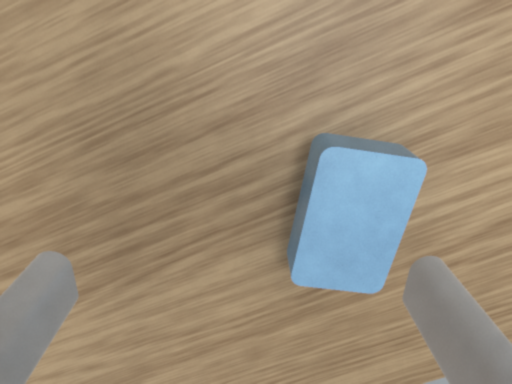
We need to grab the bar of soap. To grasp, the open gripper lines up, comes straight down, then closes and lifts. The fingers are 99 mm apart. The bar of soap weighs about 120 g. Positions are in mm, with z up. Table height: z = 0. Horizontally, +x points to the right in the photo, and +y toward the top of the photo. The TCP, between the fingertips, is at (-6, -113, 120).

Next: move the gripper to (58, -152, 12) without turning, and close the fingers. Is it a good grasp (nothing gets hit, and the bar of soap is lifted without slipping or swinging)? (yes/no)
yes

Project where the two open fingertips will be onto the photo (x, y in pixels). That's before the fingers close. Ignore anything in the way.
(268, 215) and (424, 218)

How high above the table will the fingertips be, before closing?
12 mm

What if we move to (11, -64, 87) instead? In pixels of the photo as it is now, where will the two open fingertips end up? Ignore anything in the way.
(140, 92) and (437, 100)

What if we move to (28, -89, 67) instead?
(204, 145) and (442, 150)

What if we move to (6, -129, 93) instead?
(146, 266) and (398, 269)

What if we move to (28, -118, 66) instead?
(209, 209) and (428, 212)

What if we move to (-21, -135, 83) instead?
(90, 263) and (324, 266)

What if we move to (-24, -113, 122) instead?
(12, 282) and (347, 285)

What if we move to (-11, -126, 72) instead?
(119, 231) and (344, 234)
